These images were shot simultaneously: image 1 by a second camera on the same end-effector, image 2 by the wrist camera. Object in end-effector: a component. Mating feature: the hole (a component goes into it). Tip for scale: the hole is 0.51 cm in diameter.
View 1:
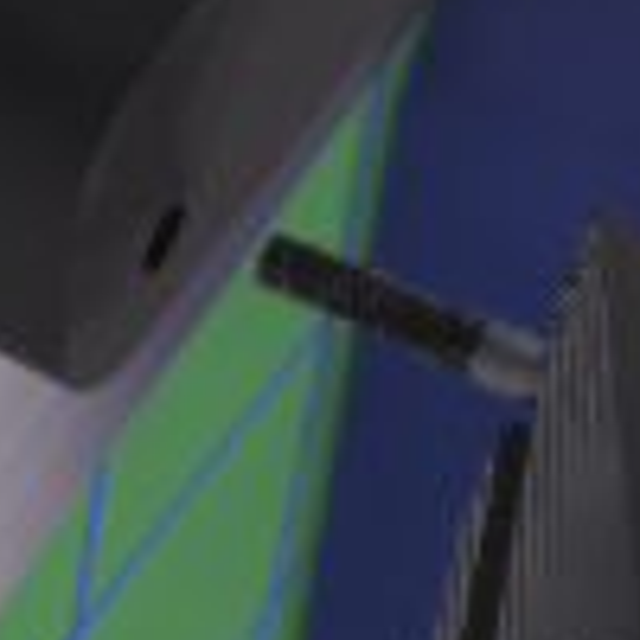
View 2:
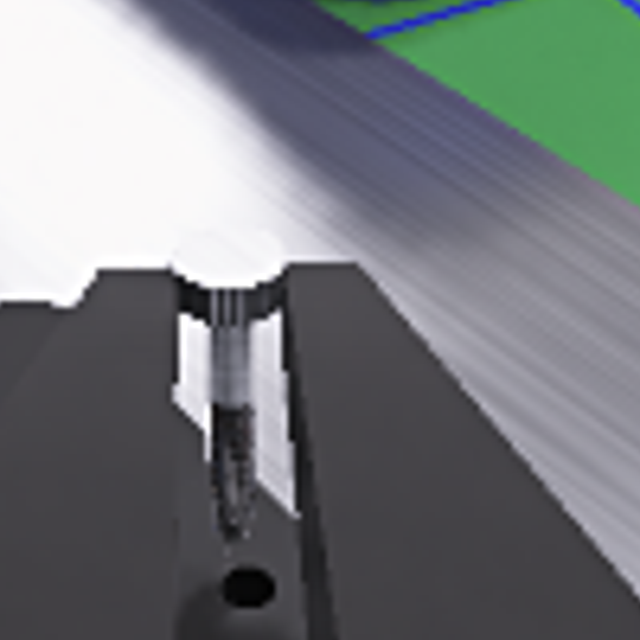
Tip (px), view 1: (265, 255)
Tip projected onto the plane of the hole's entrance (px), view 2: (232, 574)
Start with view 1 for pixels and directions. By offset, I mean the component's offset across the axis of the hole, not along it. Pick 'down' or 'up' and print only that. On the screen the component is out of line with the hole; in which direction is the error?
up
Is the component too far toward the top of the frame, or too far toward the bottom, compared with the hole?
Too far toward the top
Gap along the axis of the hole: 6.0 mm
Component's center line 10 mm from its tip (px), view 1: (412, 319)
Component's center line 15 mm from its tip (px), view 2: (231, 389)
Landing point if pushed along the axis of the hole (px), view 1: (181, 214)
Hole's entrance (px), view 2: (248, 587)
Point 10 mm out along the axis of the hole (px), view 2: (249, 506)
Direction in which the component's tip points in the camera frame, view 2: [0.00, 0.88, 0.48]
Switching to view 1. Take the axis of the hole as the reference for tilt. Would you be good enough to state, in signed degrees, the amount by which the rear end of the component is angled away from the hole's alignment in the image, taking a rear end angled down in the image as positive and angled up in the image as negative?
-3°
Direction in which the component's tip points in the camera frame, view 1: [-0.92, -0.38, 0.11]
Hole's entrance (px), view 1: (164, 239)
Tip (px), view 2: (232, 526)
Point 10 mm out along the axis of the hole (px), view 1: (305, 308)
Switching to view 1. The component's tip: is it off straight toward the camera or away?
Toward, by 4°.
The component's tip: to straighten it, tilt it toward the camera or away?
Away, by 4°.
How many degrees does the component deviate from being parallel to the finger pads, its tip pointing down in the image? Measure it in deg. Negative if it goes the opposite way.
1
